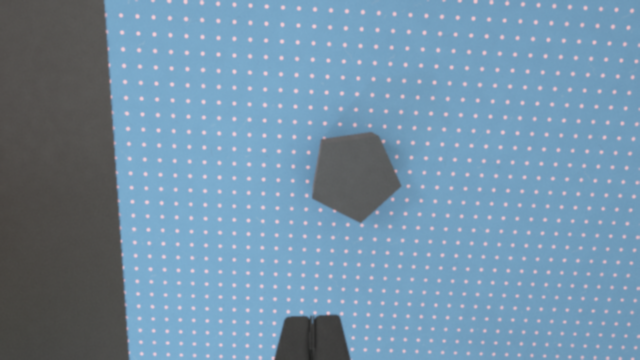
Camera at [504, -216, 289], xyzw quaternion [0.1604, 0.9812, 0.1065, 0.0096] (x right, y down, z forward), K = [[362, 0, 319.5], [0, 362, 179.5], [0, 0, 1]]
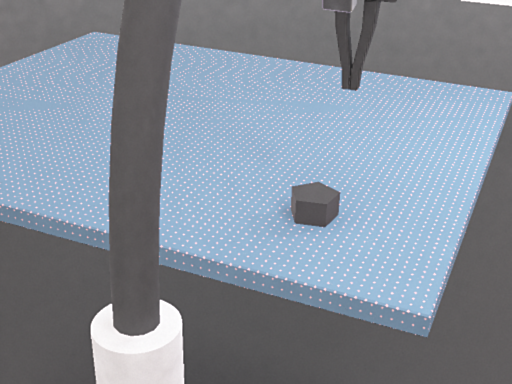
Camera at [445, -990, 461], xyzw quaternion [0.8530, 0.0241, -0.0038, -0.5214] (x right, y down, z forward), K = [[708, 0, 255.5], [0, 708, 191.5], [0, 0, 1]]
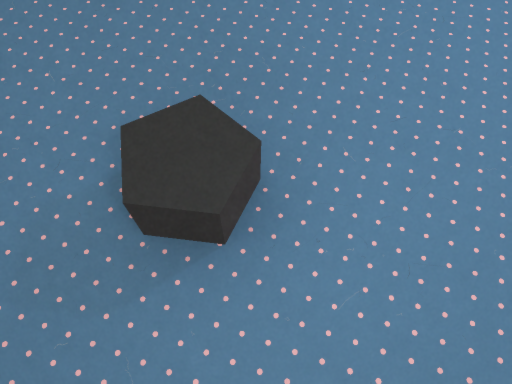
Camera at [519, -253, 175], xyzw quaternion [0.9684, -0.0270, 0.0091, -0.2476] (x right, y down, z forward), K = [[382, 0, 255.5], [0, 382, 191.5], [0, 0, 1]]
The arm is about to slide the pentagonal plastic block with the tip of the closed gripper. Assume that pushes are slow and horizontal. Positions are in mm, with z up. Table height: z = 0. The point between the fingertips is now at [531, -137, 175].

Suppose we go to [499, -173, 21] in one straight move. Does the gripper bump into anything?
Yes
